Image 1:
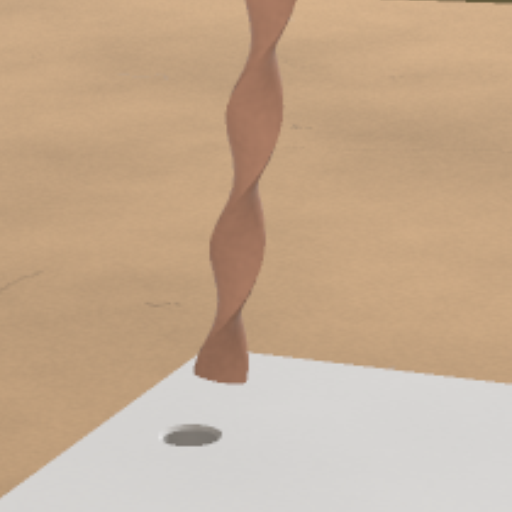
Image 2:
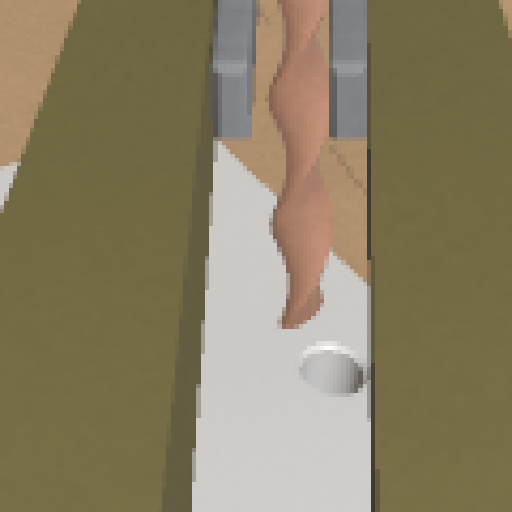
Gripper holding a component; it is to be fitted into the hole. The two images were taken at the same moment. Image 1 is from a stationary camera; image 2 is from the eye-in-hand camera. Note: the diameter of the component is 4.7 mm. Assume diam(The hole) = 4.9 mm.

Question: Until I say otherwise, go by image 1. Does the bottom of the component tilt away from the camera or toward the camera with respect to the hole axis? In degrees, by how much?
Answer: away, 7°
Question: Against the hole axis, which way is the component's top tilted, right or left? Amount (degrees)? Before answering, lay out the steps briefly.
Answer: Bottom at (220, 377)
30 mm back along its center line: (263, 42)
If it were straight, that would be at (217, 30)
The difference has a component of 45.1 px right
At about 12.45 px/mm, that's 45.1 / 12.45 = 3.6 mm
Its top leans asin(3.6 / 30) = 7° that way, so its bottom points left
Answer: right, 7°
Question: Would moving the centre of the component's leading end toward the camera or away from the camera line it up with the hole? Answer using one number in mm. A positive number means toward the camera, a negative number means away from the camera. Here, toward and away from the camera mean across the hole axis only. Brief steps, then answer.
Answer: Image 1: bottom at (220, 377), hole at (190, 435)
Image 2: bottom at (301, 311), hole at (333, 368)
Let g be the gap along the axis, d the offset away from image 1's camera, and s the offset to the right in image 1
s ≈ 2.6 mm
In image 1 it looks 5.0 mm out along the axis: 0.94 g + 0.35 d = 5.0
In image 2 it looks -3.2 mm across the axis (right is positive): 0.94 d - 0.34 s = -3.2
Solving: g = 6.2 mm, d = -2.5 mm
Answer: -2.5
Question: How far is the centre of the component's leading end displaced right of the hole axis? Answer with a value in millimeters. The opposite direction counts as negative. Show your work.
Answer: Bottom at (220, 377), hole at (190, 435)
Gap along the axis ≈ 6.2 mm
Pushed straight in, it lands at (220, 444)
Its miss has a component of 30.3 px right
Scale that way ≈ 11.48 px/mm
Offset = 30.3 / 11.48 = 2.6 mm
Answer: 2.6
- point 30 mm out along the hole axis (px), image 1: (186, 99)
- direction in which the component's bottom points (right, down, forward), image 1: [-0.05, 0.87, 0.50]
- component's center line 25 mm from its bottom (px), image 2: (299, 44)
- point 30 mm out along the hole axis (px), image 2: (398, 48)
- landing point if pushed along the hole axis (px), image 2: (289, 374)
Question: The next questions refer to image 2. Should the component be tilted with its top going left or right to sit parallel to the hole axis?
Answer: right
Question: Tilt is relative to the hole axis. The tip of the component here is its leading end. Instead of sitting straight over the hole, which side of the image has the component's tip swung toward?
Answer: Right
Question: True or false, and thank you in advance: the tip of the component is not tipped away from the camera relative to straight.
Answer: False
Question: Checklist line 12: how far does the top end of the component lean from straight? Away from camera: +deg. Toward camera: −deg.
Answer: -4°
